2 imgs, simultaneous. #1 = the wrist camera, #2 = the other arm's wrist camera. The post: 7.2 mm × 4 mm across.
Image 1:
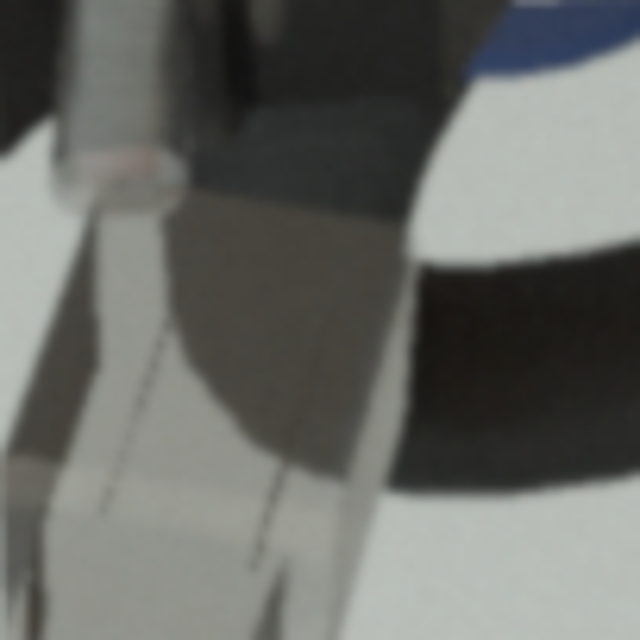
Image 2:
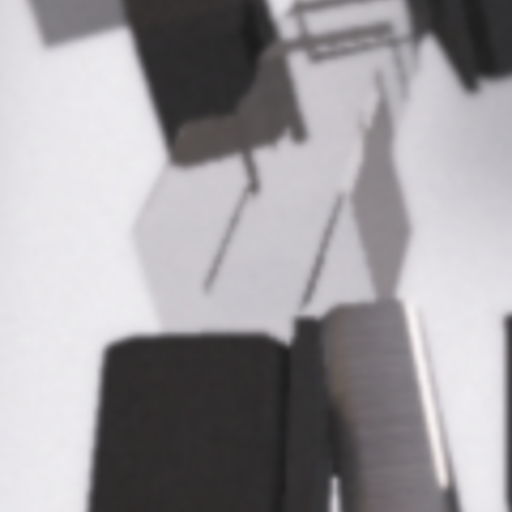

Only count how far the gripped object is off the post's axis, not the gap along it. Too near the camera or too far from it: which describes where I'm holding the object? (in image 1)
Too near the camera.
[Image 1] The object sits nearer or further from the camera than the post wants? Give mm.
Nearer, 0.8 mm.
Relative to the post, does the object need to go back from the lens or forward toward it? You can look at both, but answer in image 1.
Back from the lens, 0.8 mm.
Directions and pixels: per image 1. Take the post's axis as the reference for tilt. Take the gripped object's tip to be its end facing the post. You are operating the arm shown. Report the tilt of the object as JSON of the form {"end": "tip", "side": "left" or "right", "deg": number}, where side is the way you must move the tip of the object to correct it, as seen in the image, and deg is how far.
{"end": "tip", "side": "left", "deg": 10}
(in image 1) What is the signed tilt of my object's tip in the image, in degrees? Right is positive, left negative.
10°
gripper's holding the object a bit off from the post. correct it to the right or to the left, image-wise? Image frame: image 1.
to the left
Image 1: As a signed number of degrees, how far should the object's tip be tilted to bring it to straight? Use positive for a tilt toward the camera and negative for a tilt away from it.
-2°
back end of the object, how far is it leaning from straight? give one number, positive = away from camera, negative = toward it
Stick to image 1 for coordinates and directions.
+2°
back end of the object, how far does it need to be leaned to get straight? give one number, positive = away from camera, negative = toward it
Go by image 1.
-2°
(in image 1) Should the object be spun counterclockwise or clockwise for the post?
Counterclockwise
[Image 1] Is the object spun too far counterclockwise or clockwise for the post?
Clockwise
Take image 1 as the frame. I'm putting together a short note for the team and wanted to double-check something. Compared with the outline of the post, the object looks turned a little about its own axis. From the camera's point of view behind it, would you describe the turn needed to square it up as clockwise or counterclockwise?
Counterclockwise
